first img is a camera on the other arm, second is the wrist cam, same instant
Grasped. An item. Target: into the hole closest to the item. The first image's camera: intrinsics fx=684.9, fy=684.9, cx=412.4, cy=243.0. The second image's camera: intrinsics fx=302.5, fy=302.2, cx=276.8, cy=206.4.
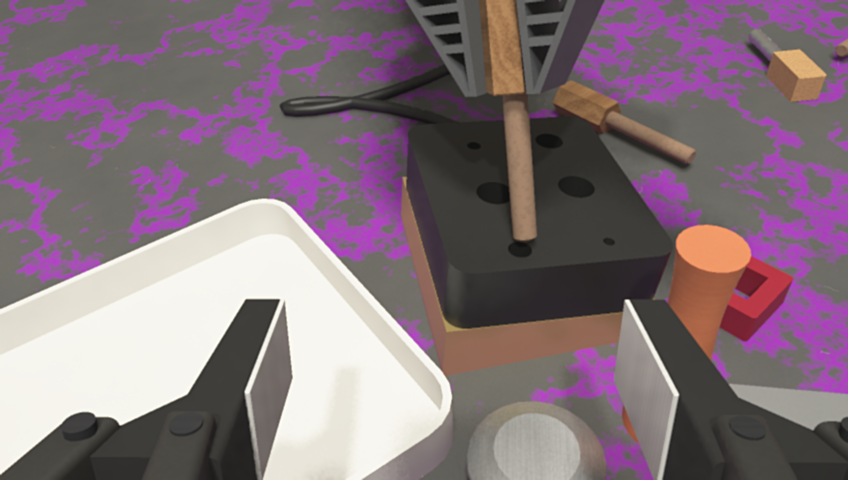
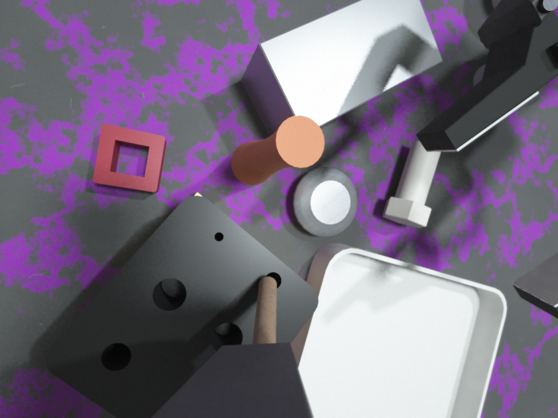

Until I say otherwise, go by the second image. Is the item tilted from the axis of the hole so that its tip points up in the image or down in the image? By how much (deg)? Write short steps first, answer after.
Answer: Tip at x=268, y=283
30 mm back along its center line: x=264, y=336
If it were straight, that would be at x=284, y=303
The difference has a component of 34.7 px down in the image
At about 3.16 px/mm, that's 34.7 / 3.16 = 11.0 mm
Its back end leans asin(11.0 / 30) = 22° that way, so its tip points up in the image
Answer: Up, 22°

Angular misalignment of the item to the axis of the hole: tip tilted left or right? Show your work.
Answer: Tip at x=268, y=283
30 mm back along its center line: x=264, y=336
If it were straight, that would be at x=284, y=303
The difference has a component of 18.2 px left
At about 3.07 px/mm, that's 18.2 / 3.07 = 5.9 mm
Its back end leans asin(5.9 / 30) = 11° that way, so its tip points right
Answer: Right
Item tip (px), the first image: x=525, y=238
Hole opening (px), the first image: x=519, y=249
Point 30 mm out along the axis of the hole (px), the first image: x=535, y=170
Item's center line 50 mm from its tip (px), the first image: x=513, y=75
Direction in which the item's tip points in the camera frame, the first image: [0.12, 0.94, 0.31]
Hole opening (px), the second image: x=272, y=281
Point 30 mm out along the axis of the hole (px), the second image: x=290, y=299
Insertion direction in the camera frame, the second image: [-0.20, 0.04, 0.98]
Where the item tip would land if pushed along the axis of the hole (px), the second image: x=266, y=281
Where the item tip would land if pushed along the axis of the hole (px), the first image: x=523, y=245

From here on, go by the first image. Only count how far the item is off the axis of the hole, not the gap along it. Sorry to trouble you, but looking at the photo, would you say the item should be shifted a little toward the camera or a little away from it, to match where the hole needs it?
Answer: toward

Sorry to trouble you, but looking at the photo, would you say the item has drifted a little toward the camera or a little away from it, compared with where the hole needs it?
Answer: away
